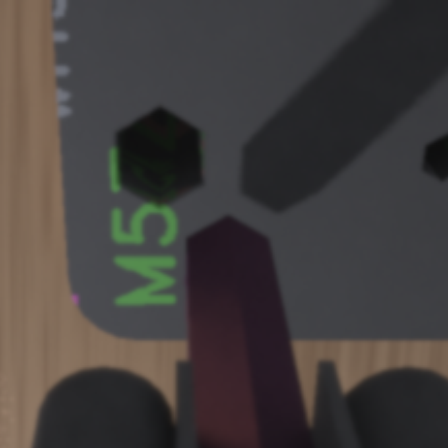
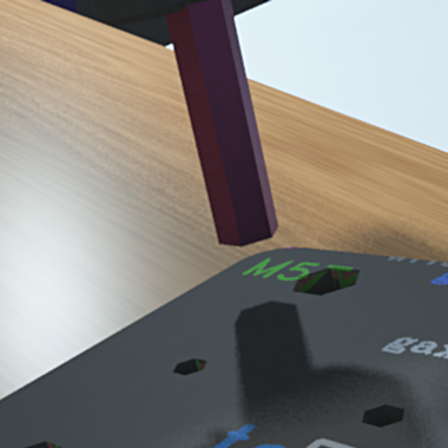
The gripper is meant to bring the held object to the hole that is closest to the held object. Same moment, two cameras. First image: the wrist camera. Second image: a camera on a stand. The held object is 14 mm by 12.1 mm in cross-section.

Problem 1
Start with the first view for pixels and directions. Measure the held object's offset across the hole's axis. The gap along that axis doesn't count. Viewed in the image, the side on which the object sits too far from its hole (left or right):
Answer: Right

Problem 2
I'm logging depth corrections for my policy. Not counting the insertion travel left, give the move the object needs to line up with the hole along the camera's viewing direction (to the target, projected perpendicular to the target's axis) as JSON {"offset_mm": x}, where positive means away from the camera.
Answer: {"offset_mm": -11}

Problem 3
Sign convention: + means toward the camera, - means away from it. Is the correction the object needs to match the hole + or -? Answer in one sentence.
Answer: The correction is +.
